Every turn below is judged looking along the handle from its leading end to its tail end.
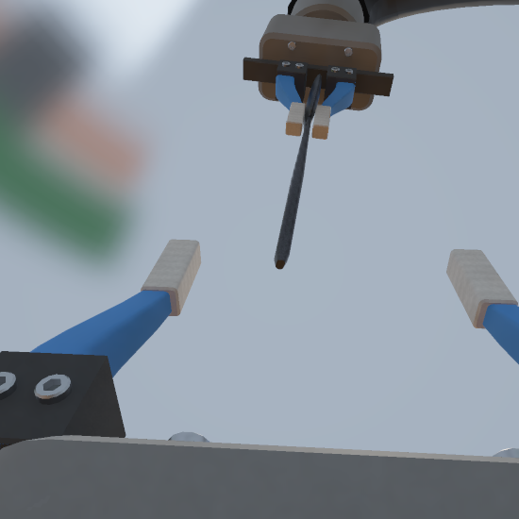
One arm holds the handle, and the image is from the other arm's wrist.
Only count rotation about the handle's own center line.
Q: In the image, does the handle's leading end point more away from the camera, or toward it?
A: toward
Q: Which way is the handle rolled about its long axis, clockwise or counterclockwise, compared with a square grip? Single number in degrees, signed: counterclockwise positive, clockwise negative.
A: -10
